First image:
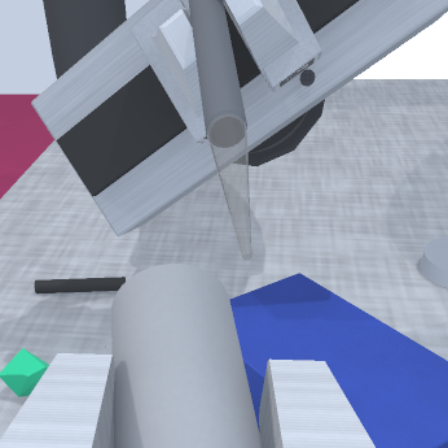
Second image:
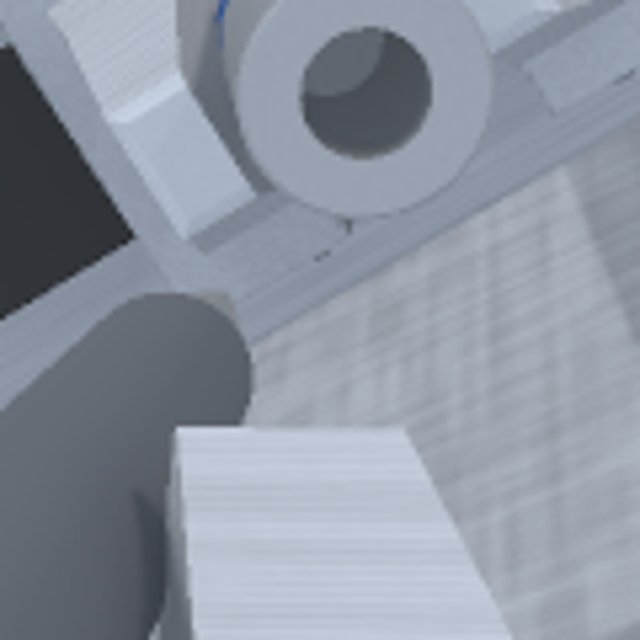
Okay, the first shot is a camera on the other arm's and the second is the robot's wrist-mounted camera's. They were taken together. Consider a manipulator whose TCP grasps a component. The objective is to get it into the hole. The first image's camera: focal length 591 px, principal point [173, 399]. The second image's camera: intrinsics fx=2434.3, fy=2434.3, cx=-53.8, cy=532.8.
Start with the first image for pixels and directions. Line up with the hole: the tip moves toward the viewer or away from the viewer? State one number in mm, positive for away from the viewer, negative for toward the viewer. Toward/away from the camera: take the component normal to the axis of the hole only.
-7
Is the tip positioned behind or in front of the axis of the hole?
behind
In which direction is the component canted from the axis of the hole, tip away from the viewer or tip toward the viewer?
away
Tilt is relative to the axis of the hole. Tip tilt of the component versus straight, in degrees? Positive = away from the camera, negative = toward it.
+8°
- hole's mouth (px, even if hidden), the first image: [170, 311]
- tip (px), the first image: [247, 256]
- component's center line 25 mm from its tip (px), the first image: [232, 167]
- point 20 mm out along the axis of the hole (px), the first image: [161, 234]
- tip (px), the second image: [220, 303]
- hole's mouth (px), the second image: [366, 94]
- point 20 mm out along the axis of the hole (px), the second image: [394, 133]
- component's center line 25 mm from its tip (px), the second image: [187, 349]
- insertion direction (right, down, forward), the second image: [0.08, -0.30, 0.95]
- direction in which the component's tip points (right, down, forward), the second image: [0.18, -0.19, 0.96]
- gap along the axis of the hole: 18 mm
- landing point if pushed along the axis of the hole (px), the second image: [212, 253]
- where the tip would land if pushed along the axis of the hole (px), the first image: [265, 324]
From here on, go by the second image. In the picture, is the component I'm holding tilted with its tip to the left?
No
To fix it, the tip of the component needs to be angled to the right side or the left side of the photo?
It needs to be angled to the left side.
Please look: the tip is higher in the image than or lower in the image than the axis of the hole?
lower
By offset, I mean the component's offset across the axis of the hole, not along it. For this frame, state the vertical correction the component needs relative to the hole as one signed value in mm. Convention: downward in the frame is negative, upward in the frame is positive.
+11 mm
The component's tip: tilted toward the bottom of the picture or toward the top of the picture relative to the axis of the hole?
down
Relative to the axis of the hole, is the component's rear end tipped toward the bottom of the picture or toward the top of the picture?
up
